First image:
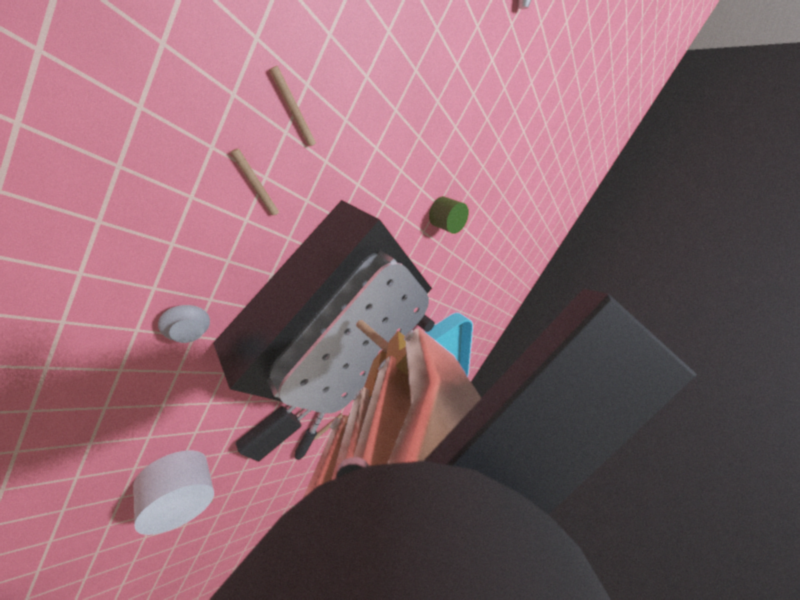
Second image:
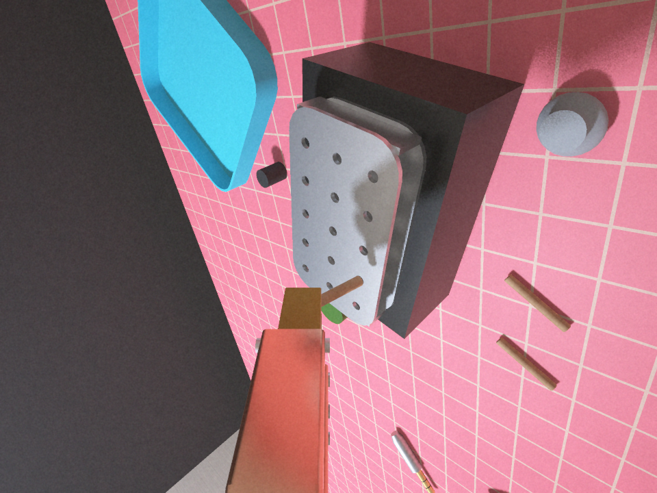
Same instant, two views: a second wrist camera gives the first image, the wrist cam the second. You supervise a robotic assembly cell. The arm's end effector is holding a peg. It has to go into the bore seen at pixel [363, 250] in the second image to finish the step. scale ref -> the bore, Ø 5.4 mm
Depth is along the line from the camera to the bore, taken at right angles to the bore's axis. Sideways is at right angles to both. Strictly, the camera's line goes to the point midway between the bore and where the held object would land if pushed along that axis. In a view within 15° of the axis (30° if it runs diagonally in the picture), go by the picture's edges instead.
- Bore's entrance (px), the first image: (347, 331)
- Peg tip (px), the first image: (358, 323)
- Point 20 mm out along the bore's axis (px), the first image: (364, 350)
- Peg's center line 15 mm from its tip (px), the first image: (375, 337)
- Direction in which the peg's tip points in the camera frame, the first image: [-0.71, -0.53, 0.46]
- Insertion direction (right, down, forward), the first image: [-0.62, -0.47, 0.62]
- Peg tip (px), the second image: (360, 280)
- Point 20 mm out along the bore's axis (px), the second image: (334, 270)
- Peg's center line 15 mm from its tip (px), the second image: (334, 293)
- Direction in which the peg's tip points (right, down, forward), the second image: [0.82, -0.37, 0.43]
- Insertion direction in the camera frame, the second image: [0.70, -0.45, 0.56]
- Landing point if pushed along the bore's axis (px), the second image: (371, 271)
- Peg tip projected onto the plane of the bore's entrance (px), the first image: (351, 315)

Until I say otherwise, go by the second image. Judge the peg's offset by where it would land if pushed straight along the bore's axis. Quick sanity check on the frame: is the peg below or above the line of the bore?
Below

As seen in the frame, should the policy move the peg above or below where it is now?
Above

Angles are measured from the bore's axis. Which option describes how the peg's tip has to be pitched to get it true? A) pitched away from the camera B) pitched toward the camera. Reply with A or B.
A

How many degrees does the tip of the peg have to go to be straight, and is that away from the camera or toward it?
7°, away from the camera

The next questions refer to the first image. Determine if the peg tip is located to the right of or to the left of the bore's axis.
Right

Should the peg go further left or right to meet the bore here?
left
